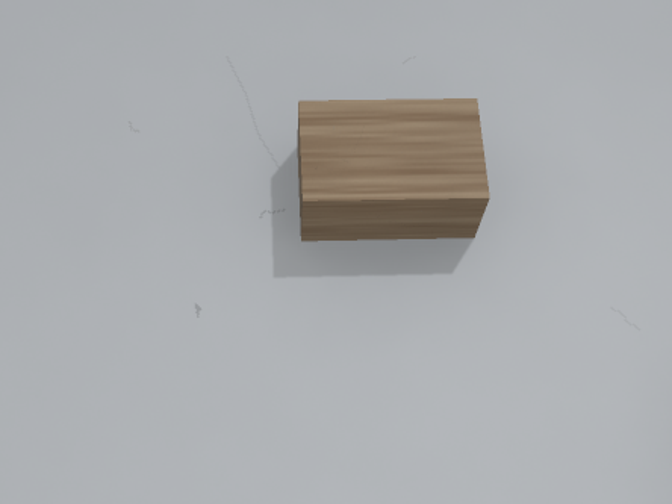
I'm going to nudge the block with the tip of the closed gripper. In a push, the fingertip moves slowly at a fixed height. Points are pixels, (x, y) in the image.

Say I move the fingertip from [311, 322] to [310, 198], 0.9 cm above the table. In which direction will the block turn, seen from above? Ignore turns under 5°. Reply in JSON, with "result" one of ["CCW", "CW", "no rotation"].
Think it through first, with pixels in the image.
In the image, it goes mostly up.
The center of mass is at [388, 170]. Projected to the push's height, it's at [387, 175].
The push's line passes left of the center of mass.
Pushing up, left of the center of mass, turns it clockwise.
Answer: {"result": "CW"}
